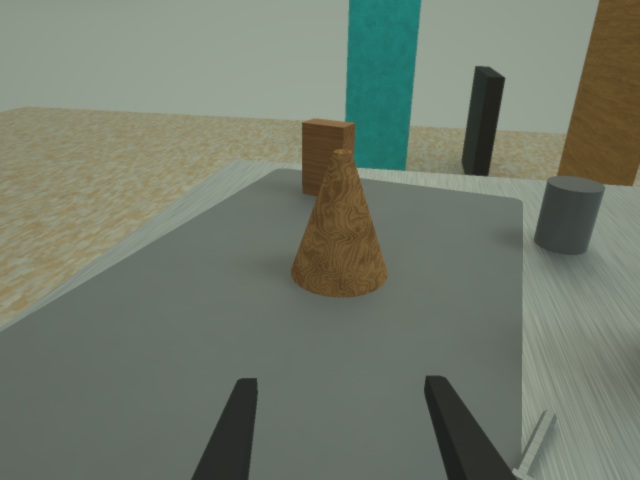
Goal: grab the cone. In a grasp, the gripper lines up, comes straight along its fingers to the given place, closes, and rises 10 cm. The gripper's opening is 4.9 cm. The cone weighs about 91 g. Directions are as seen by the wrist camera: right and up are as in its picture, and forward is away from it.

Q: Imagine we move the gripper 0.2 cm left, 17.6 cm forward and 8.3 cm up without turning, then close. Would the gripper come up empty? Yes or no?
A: Yes

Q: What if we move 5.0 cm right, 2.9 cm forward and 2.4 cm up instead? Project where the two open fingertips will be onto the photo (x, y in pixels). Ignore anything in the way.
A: (409, 290) and (545, 289)

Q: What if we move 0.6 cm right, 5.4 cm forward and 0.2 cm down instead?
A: (289, 349) and (408, 348)

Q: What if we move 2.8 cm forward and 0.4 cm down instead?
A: (268, 371) and (406, 369)

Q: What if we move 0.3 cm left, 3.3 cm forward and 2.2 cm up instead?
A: (261, 294) and (396, 293)
